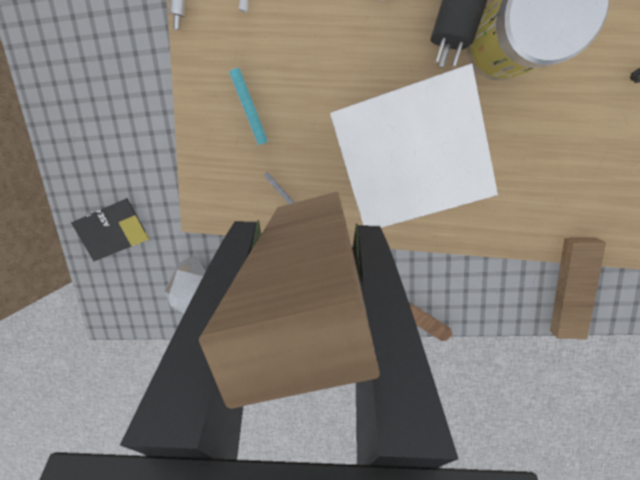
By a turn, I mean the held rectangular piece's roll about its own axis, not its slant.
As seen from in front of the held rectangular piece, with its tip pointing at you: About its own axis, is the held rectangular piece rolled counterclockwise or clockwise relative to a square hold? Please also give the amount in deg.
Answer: Clockwise, 16.7°
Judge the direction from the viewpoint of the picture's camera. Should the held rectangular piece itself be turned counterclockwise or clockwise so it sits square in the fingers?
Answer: Clockwise
